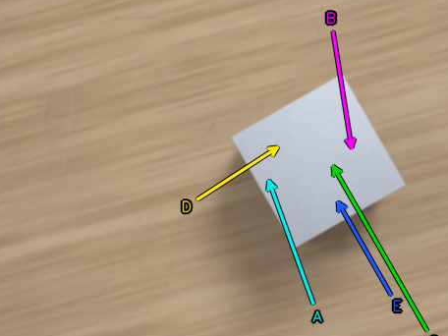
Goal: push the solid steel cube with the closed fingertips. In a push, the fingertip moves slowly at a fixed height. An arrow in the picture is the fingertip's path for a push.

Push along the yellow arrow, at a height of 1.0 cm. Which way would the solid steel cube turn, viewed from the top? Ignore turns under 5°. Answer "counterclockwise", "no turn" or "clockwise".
clockwise
